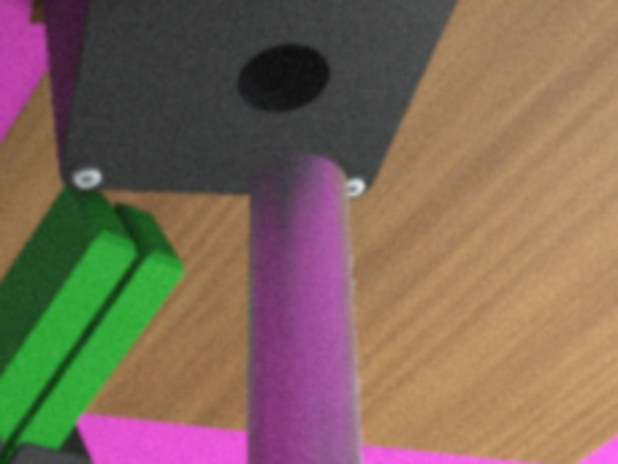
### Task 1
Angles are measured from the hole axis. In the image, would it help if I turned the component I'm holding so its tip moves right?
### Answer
No
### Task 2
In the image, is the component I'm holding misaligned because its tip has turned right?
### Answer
Yes
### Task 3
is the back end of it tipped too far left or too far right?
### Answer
left
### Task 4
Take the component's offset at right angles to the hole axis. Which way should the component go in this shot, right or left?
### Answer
It should go right.
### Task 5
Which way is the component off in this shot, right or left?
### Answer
It's off to the left.
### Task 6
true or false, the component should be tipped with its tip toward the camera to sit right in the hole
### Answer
true
